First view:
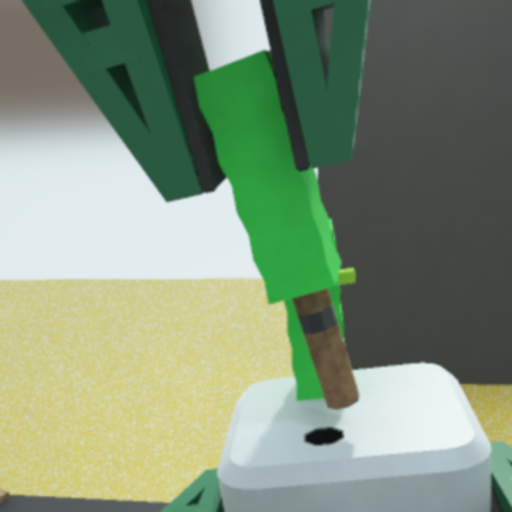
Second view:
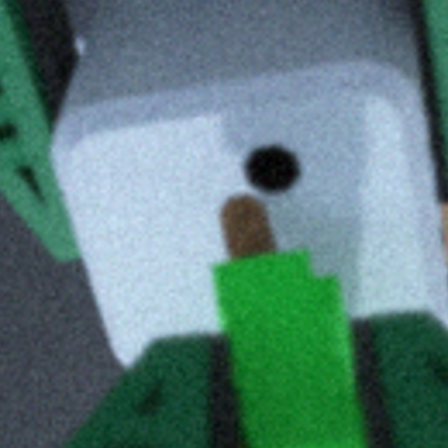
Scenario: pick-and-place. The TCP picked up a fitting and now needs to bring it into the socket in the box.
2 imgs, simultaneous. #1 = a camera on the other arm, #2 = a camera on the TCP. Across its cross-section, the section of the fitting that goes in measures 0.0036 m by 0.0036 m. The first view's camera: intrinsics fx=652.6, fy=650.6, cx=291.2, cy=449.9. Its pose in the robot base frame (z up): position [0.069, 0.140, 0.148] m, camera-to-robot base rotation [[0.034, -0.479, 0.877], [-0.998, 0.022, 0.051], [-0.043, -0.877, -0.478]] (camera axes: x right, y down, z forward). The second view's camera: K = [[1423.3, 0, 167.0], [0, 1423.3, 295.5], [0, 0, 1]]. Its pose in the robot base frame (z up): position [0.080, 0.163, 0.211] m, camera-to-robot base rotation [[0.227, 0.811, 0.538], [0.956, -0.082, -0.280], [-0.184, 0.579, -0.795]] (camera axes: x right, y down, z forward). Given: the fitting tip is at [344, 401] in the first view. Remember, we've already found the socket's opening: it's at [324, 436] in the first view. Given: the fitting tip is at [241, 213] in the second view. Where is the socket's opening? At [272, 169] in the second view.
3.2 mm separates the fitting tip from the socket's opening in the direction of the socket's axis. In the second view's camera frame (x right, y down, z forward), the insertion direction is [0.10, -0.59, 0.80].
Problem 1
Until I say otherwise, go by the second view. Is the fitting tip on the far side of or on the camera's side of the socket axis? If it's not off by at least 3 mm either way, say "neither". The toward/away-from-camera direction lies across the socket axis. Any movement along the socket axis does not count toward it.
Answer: neither
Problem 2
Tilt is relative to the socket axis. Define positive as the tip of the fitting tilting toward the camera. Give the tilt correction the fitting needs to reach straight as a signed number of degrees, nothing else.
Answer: 4
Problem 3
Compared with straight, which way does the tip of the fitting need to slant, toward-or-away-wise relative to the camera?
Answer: Toward the camera
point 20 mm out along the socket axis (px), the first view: [302, 254]
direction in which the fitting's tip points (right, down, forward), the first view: [0.31, 0.84, 0.44]
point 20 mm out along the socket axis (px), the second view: [260, 321]
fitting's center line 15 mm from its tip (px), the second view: [268, 319]
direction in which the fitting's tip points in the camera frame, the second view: [-0.08, -0.54, 0.84]
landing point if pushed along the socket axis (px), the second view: [244, 191]
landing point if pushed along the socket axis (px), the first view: [346, 427]
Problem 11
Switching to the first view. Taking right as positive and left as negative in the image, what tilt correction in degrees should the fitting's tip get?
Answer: -11°
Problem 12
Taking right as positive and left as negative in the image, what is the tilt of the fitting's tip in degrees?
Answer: 11°
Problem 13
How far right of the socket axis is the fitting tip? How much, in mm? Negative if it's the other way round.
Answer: 3
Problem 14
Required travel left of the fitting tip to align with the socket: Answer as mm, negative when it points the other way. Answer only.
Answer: 3
